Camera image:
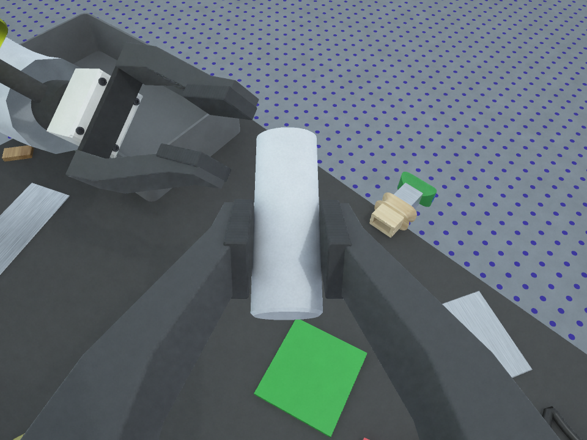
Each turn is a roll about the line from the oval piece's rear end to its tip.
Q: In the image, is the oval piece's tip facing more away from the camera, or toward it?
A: away
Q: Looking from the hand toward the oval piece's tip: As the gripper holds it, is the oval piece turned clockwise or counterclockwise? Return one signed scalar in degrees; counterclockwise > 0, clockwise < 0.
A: 3
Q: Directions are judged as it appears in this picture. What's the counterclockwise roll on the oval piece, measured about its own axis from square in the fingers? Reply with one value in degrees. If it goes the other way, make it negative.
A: 3
